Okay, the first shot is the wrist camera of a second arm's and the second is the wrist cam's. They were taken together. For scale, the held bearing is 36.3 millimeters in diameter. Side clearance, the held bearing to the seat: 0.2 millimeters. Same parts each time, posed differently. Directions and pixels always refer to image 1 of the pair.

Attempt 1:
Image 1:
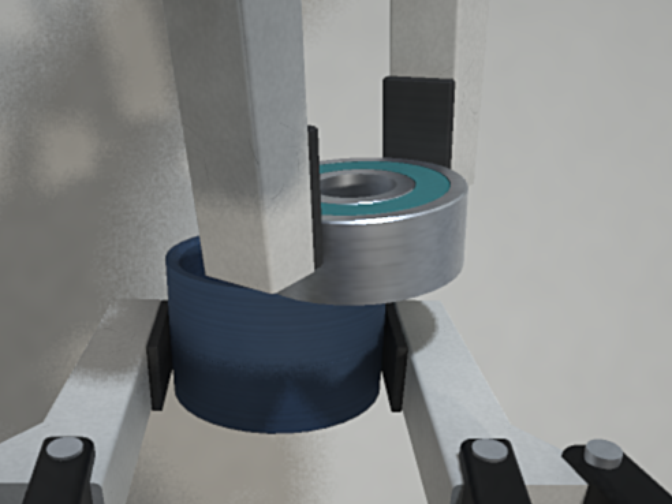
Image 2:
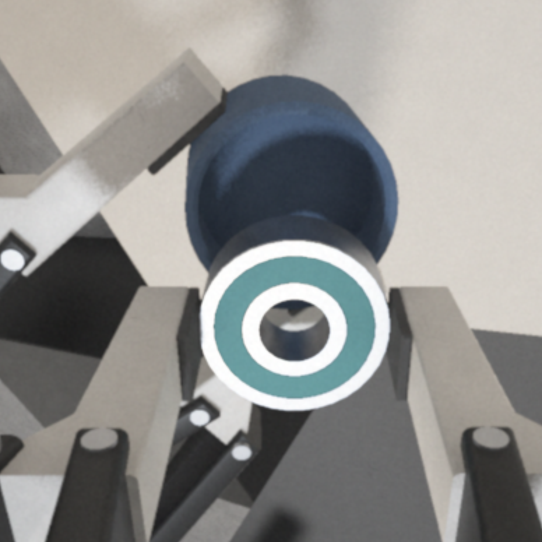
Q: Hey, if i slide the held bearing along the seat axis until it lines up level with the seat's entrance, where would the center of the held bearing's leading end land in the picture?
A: (355,271)

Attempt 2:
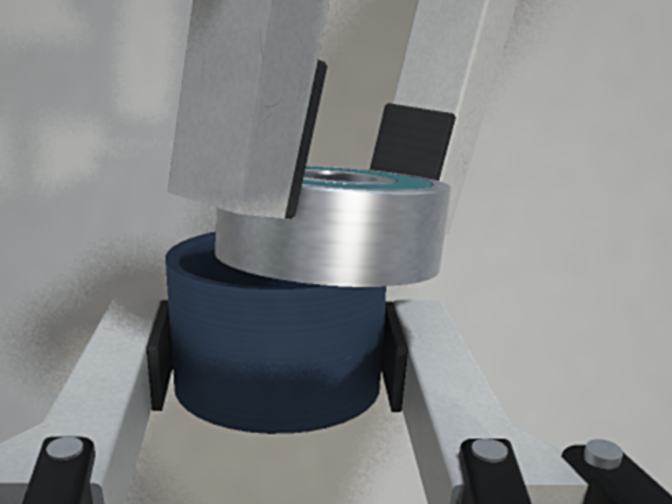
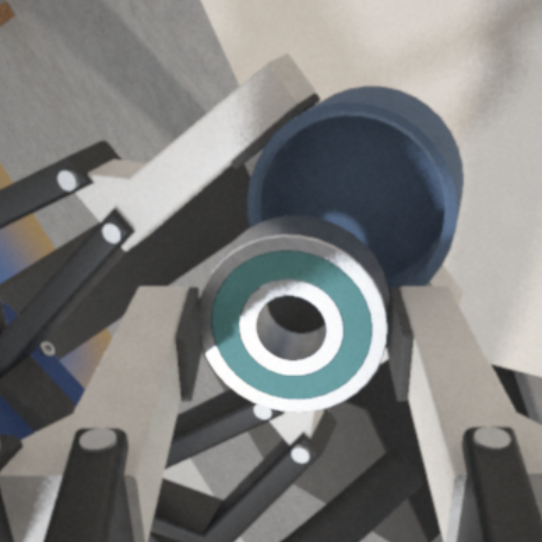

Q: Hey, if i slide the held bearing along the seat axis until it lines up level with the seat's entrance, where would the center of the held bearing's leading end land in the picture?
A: (326,284)

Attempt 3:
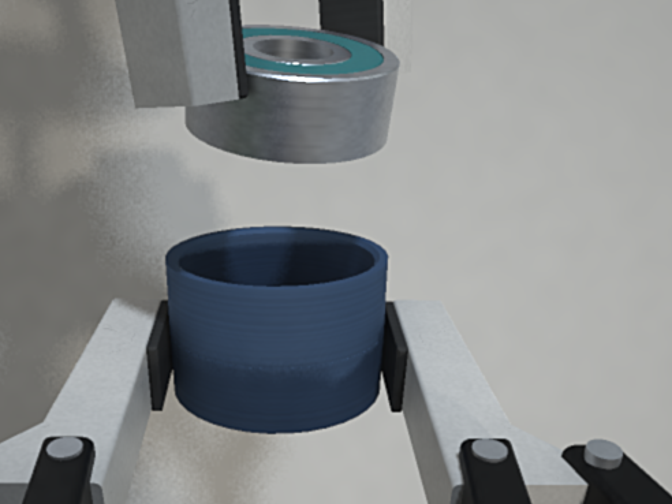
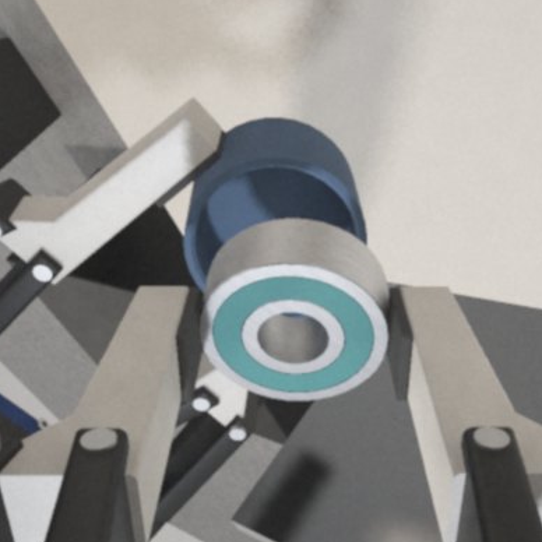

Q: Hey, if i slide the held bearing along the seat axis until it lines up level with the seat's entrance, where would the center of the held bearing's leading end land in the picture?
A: (286,248)
